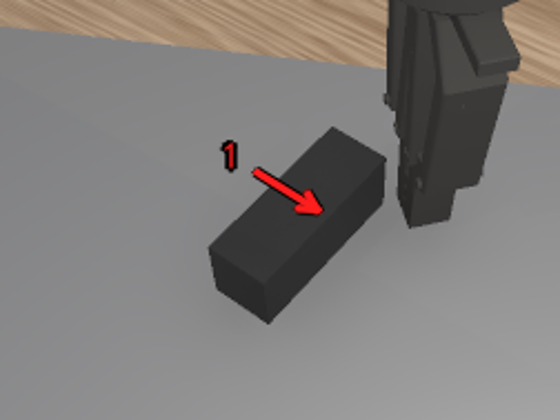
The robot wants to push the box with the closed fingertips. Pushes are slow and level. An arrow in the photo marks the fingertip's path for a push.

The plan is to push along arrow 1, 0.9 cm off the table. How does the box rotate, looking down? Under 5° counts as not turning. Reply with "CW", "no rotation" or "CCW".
CW
